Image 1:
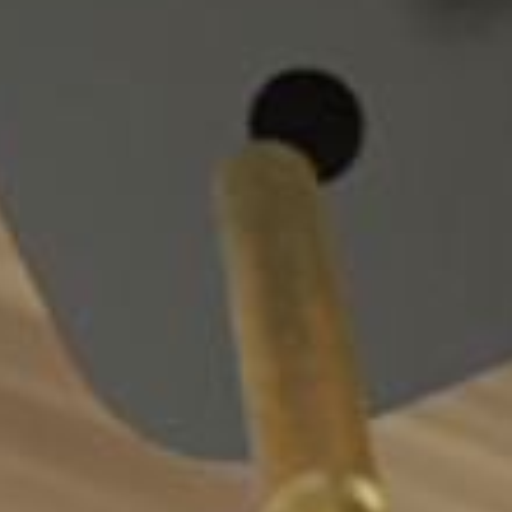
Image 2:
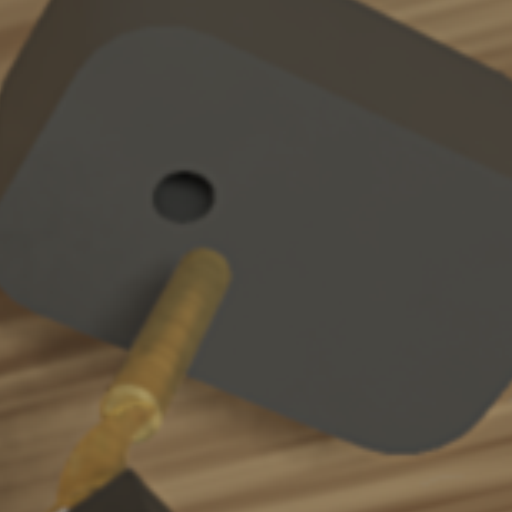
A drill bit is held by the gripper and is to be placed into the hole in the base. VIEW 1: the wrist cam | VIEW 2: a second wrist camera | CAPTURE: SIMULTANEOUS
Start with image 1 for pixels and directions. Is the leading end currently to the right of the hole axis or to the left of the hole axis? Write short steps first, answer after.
Leading end at (264, 184), hole at (306, 127)
Gap along the axis ≈ 19.4 mm
Pushed straight in, it lands at (268, 141)
Its miss has a component of 39.3 px left
Scale that way ≈ 14.64 px/mm
Offset = 39.3 / 14.64 = 2.7 mm
Answer: left

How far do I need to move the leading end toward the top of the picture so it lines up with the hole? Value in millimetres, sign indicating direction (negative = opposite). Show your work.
Leading end at (264, 184), hole at (306, 127)
Gap along the axis ≈ 19.4 mm
Pushed straight in, it lands at (268, 141)
Its miss has a component of 13.8 px toward the bottom of the picture
Scale that way ≈ 14.94 px/mm
Offset = 13.8 / 14.94 = 0.9 mm
Answer: 0.9

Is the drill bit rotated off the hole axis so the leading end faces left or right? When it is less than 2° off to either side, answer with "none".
left

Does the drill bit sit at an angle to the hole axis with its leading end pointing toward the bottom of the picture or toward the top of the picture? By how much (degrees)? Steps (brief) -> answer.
Leading end at (264, 184)
30 mm back along its center line: (313, 455)
If it were straight, that would be at (257, 273)
The difference has a component of 191.8 px toward the bottom of the picture
At about 19.15 px/mm, that's 191.8 / 19.15 = 10.0 mm
Its back end leans asin(10.0 / 30) = 19° that way, so its leading end points toward the top of the picture
Answer: up, 19°

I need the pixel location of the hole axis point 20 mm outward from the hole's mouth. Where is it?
(307, 169)

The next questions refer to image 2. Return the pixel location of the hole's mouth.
(183, 197)

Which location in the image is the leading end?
(205, 271)

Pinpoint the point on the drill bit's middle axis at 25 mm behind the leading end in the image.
(156, 364)

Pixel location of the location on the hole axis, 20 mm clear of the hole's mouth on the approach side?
(193, 291)

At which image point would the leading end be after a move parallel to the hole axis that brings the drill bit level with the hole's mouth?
(195, 181)

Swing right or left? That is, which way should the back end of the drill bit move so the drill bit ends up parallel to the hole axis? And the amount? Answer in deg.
right, 15°
